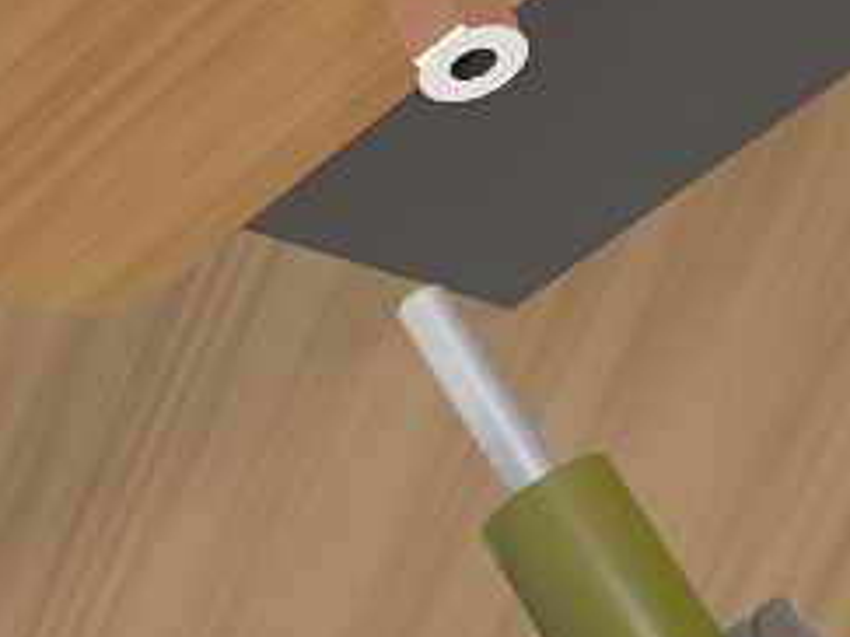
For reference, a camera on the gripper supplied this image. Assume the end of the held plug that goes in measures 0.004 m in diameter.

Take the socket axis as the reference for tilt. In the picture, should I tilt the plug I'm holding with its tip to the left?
No
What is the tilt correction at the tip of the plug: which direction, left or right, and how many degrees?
Right, 10°
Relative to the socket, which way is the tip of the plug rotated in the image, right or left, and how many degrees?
Left, 10 degrees
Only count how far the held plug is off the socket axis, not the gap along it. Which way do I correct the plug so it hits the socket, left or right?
right
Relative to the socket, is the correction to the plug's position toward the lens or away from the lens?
Away from the lens
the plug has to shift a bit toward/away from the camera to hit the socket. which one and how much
away, 5 mm
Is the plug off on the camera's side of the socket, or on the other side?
the camera's side
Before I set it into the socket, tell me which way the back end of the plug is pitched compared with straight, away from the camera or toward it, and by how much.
Away from the camera by 4°
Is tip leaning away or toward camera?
toward
